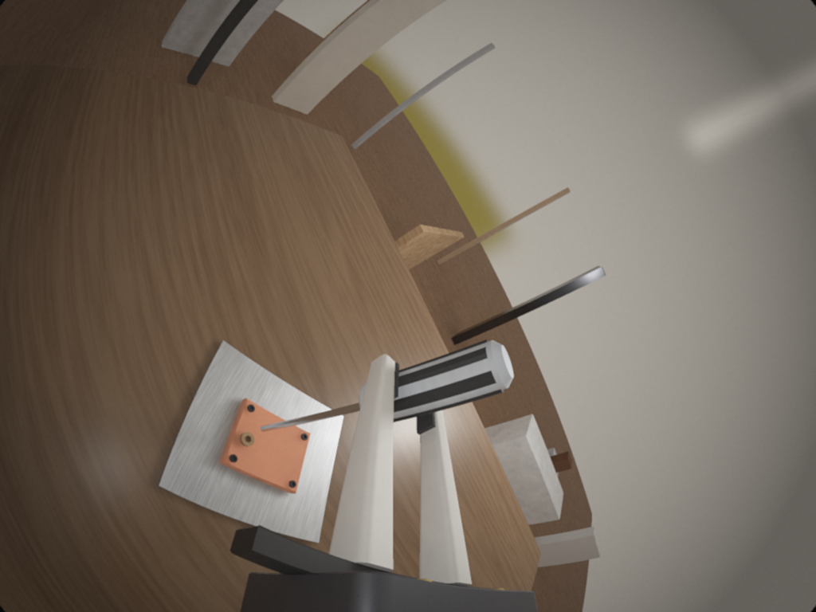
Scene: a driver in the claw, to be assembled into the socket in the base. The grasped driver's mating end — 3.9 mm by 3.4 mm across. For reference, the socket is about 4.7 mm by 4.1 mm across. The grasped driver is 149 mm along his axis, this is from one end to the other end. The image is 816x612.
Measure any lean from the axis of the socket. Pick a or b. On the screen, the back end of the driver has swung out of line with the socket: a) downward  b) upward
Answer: a

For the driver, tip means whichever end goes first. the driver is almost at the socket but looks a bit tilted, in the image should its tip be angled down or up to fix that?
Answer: its tip should be angled down.

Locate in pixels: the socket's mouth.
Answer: [248, 439]

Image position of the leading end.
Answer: [262, 428]

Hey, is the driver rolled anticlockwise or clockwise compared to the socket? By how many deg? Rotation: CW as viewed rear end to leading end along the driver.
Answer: Can't tell exactly from this view: somewhere between 44.0 deg clockwise and 1.0 deg clockwise. A closer look or another angle would help.

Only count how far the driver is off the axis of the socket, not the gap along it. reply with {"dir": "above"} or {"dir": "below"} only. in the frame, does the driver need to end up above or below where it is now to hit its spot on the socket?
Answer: {"dir": "below"}

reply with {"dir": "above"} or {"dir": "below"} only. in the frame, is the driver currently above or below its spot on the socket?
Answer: {"dir": "above"}

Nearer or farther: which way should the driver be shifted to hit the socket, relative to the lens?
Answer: Nearer

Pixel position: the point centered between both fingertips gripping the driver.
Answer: [408, 383]

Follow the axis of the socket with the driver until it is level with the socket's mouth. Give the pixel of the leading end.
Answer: [255, 430]

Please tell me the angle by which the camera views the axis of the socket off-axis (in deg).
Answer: 24.4

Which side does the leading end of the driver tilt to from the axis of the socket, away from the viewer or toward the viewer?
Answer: Toward

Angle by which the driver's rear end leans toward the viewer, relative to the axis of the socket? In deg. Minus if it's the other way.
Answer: -7.8

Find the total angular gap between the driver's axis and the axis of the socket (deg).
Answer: 8.1
